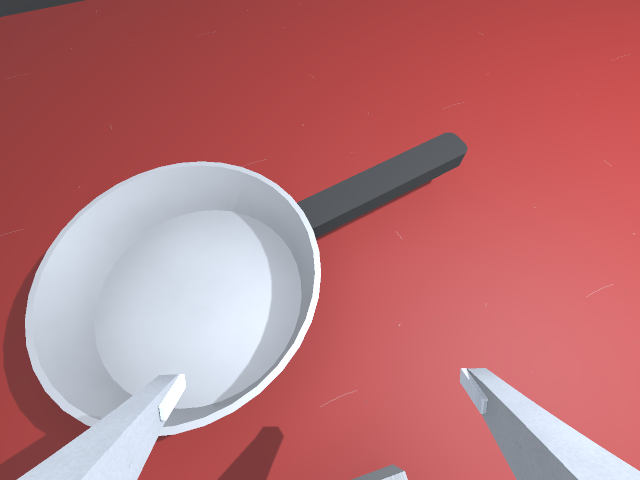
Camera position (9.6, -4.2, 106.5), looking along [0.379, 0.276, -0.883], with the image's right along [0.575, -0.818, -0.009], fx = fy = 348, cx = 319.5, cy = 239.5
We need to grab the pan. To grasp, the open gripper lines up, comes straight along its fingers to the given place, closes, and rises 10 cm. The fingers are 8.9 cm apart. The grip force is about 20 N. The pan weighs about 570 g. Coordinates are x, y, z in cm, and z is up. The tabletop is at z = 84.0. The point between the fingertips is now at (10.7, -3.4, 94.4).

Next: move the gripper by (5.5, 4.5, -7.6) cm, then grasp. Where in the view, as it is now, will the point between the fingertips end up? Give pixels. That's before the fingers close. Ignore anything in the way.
(313, 269)

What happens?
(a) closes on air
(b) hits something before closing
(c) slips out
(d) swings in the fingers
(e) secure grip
d

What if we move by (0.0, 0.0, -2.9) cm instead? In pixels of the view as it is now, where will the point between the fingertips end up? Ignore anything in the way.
(322, 386)

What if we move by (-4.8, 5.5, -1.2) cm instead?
(112, 405)

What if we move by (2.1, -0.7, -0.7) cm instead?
(371, 340)

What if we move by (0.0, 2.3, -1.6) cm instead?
(273, 345)

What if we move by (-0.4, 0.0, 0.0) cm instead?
(314, 388)

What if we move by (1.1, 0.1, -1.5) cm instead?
(337, 356)

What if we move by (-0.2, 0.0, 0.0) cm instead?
(318, 384)
